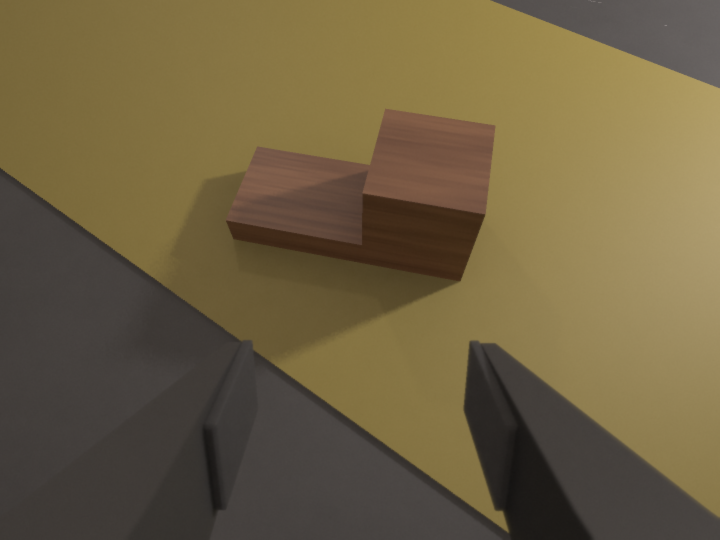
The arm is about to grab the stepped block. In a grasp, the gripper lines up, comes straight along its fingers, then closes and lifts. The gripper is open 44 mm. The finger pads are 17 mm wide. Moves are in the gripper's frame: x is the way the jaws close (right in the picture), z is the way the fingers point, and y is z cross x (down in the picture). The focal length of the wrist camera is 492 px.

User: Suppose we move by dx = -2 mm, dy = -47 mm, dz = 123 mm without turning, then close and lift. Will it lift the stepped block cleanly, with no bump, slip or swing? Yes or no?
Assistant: No

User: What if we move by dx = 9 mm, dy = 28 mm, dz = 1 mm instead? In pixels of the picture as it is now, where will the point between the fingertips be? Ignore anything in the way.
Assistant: [398, 475]

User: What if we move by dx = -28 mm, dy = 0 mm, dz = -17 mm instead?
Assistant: [204, 426]
